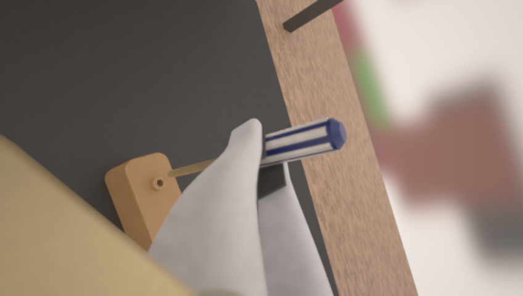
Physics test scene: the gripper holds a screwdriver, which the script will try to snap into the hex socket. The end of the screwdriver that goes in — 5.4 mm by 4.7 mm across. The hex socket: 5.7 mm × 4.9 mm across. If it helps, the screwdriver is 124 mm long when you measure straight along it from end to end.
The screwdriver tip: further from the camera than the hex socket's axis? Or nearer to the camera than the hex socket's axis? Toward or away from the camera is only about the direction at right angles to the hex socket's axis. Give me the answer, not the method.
nearer
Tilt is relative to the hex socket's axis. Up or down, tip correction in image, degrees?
Down 4°
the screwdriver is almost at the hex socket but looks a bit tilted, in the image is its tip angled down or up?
its tip is angled up.
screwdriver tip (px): (170, 174)
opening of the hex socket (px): (160, 182)
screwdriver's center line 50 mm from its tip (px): (221, 161)
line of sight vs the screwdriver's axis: 36°
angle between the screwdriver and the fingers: 67°
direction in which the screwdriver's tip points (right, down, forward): [-0.81, 0.20, 0.55]
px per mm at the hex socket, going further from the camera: 1.2
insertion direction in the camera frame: [-0.78, 0.26, 0.57]
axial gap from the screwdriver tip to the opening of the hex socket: 17.0 mm
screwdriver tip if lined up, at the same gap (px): (173, 178)
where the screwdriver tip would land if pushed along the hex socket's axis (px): (157, 178)
